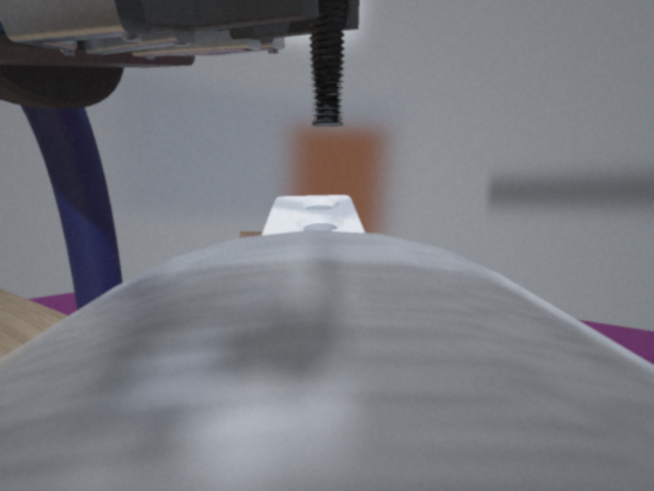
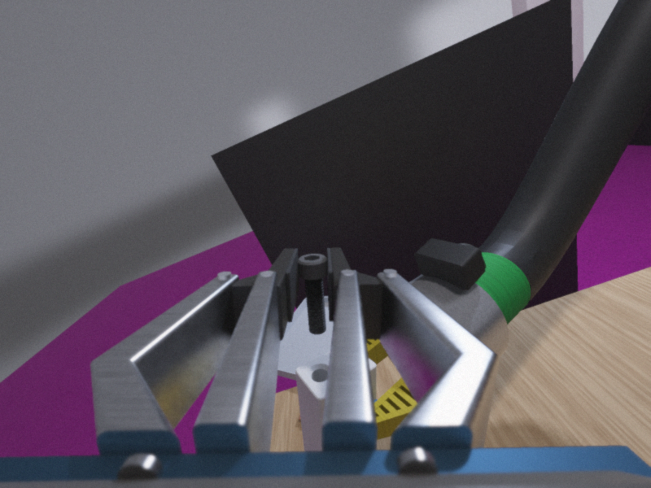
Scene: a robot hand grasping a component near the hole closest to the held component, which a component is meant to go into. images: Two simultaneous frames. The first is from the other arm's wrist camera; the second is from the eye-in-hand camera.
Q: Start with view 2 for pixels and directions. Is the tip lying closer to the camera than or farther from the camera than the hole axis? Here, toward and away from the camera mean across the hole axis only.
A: farther

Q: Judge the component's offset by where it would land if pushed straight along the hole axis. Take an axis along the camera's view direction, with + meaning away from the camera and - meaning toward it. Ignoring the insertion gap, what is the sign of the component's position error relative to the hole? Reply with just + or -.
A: +

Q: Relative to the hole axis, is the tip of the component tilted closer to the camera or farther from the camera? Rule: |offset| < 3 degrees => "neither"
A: neither

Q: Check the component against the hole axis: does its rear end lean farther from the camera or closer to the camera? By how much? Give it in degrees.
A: 0 degrees

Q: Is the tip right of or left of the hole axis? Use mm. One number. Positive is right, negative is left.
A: +0.8

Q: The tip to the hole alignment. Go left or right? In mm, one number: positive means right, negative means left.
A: -0.8
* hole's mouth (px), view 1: (318, 203)
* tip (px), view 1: (327, 125)
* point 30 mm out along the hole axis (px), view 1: (316, 107)
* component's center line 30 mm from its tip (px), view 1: (326, 2)
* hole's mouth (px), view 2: (319, 372)
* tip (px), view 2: (317, 329)
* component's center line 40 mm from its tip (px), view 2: (312, 262)
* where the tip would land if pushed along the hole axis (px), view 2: (320, 367)
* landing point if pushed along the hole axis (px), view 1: (328, 205)

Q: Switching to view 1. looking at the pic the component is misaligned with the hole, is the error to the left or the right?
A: to the right

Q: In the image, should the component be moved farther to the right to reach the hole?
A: No
